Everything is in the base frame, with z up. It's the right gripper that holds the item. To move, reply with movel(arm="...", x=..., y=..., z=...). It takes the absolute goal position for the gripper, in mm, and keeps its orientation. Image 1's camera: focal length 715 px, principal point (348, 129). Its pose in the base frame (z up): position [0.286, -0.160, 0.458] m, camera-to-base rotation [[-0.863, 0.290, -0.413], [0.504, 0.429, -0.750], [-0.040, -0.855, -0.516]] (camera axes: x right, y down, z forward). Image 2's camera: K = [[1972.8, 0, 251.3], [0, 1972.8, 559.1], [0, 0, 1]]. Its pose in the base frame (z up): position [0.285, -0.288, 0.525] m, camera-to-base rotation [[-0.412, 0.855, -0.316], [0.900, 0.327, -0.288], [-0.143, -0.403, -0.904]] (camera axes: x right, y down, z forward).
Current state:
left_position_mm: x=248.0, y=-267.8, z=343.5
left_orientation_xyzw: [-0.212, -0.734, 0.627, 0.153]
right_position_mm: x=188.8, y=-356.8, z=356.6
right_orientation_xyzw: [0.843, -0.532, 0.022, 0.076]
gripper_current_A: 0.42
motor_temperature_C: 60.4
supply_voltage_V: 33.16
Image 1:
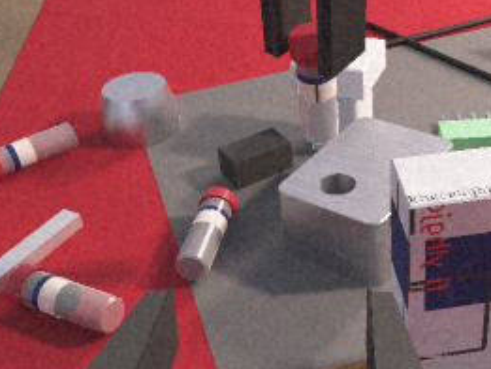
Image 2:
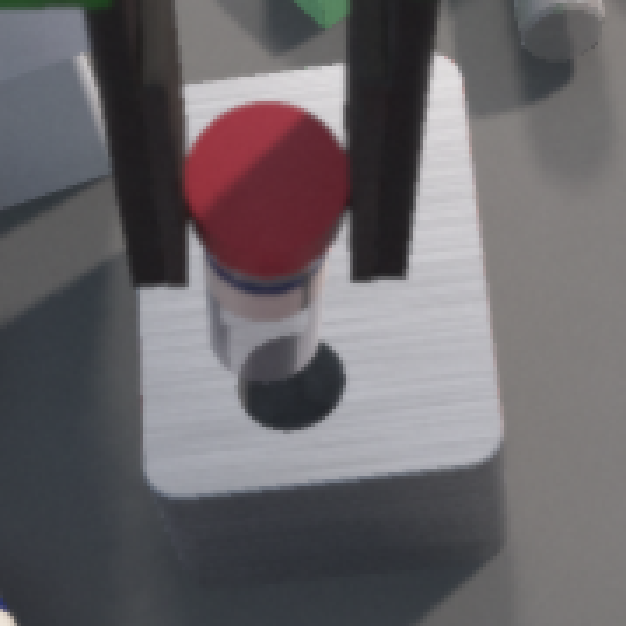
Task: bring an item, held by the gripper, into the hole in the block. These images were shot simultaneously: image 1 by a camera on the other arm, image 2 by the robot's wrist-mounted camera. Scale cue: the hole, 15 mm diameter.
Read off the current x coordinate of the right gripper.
188.8 mm
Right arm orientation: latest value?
[0.843, -0.532, 0.022, 0.076]
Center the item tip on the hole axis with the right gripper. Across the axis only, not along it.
movel(arm="right", x=180.9, y=-360.7, z=356.6)
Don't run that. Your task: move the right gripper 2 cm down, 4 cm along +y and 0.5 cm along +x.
movel(arm="right", x=193.8, y=-316.8, z=336.6)
